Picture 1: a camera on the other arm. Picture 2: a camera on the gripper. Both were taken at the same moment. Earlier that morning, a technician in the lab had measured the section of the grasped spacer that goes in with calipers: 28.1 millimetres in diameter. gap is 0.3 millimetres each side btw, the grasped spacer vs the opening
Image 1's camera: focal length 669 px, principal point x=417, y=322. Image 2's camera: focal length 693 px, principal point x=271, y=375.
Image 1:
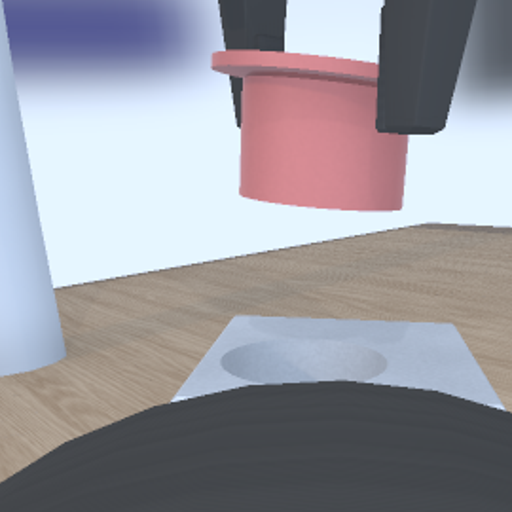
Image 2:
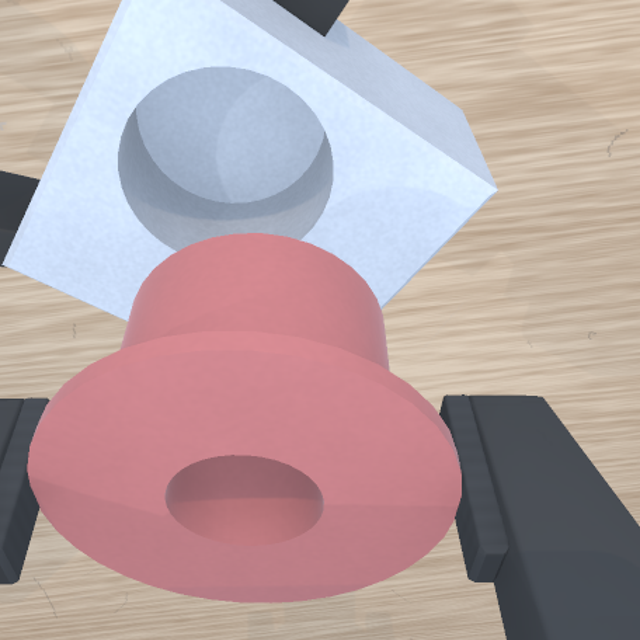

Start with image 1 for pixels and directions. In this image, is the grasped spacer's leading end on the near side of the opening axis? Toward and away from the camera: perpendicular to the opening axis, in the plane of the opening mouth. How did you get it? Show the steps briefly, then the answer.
Image 1: leading end at x=322, y=200, opening at x=305, y=360
Image 2: leading end at x=257, y=340, opening at x=226, y=176
Let g be the gap along the axis, d the offset away from image 1's camera, and s the offset to the right in image 1
s ≈ 2.1 mm
In image 1 it looks 27.9 mm out along the axis: 0.96 g + 0.29 d = 27.9
In image 2 it looks 5.1 mm across the axis (right is positive): 0.92 d - 0.38 s = 5.1
Solving: g = 27.1 mm, d = 6.4 mm
Answer: No
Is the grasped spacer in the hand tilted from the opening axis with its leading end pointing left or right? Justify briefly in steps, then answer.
Leading end at x=322, y=200
20 mm back along its center line: x=329, y=80
If it were straight, that would be at x=325, y=80
The difference has a component of 3.8 px right
At about 6.04 px/mm, that's 3.8 / 6.04 = 0.6 mm
Its tail end leans asin(0.6 / 20) = 2° that way, so its leading end points left
Answer: Left
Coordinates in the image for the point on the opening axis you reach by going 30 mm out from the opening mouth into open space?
x=310, y=185
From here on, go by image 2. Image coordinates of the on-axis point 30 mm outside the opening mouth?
x=212, y=321
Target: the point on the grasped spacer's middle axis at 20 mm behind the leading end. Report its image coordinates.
x=245, y=489
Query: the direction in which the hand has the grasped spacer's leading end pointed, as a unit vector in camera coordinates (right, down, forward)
[0.04, -0.71, 0.70]
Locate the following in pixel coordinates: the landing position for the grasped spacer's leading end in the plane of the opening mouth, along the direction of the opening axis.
x=260, y=209
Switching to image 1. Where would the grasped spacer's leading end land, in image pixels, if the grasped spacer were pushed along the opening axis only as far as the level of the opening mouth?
x=318, y=350
